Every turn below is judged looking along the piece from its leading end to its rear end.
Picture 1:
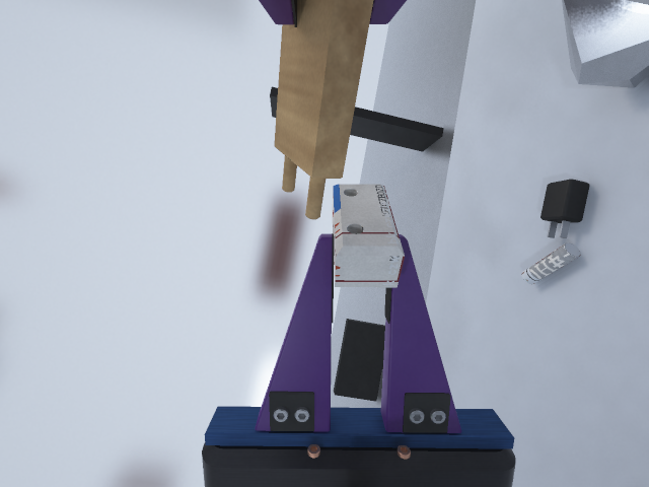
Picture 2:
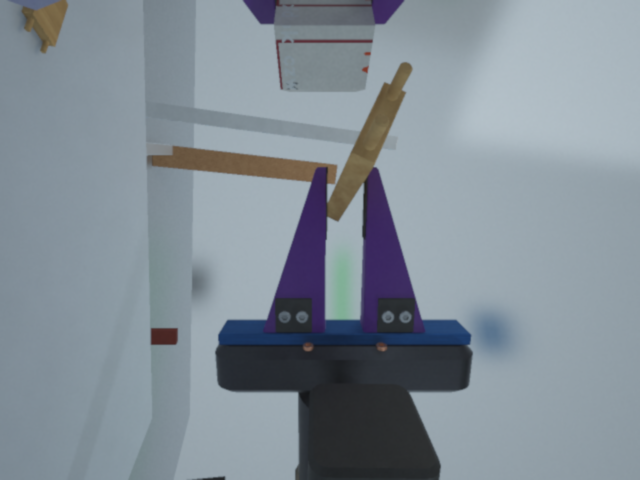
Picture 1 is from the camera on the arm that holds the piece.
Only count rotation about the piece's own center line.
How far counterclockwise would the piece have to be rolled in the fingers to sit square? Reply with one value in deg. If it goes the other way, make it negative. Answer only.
24
